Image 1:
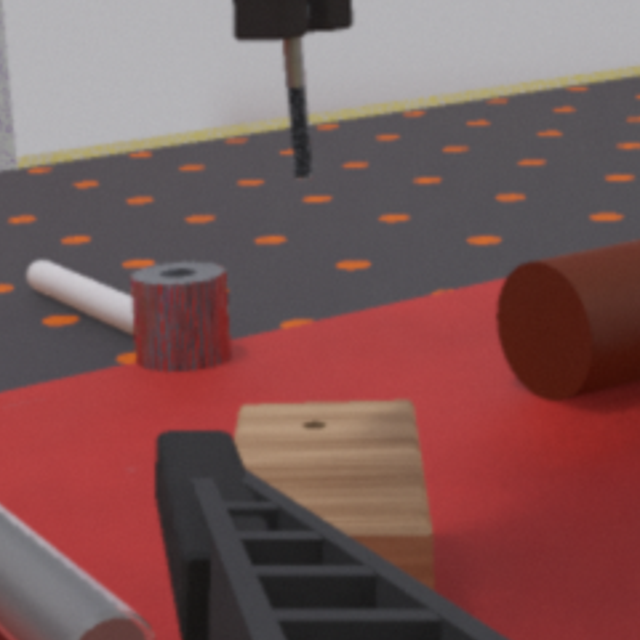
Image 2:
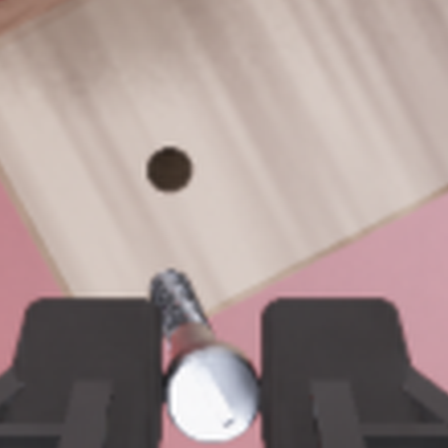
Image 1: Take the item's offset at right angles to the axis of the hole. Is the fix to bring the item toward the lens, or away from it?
Toward the lens, 0.8 mm.
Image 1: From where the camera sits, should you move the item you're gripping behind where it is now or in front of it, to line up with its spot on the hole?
In front
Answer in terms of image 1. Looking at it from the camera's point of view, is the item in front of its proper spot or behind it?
behind
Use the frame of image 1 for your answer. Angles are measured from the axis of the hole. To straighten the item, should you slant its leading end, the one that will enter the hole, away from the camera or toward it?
toward
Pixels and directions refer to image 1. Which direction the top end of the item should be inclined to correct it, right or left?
It should be inclined to the right.
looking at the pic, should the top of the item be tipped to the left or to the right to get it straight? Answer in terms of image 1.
right
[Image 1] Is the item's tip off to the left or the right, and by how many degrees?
The right, 2°
